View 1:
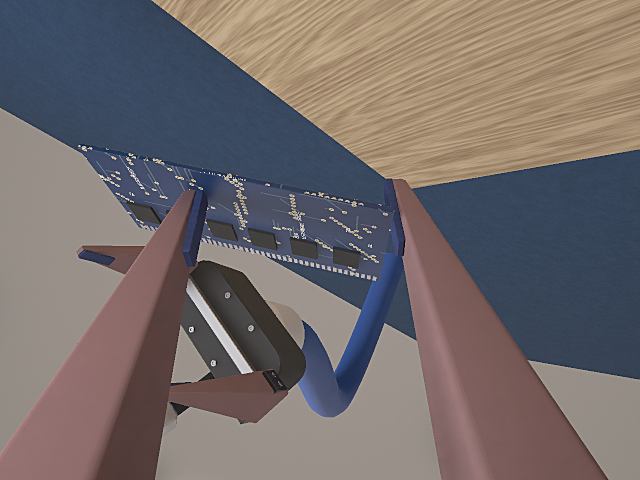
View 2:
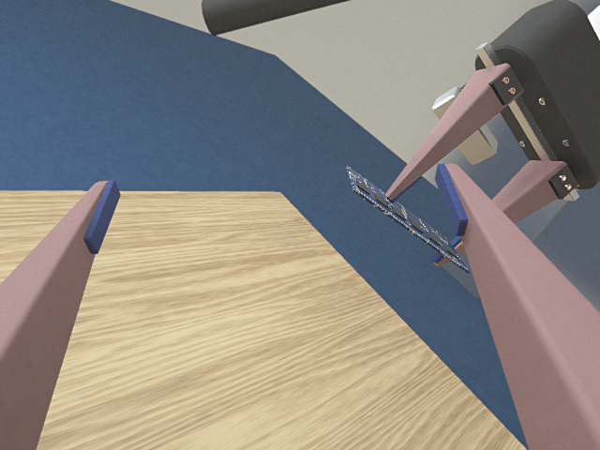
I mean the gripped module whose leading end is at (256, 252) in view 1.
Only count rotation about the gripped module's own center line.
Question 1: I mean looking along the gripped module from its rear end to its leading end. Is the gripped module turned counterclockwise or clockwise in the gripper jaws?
Clockwise
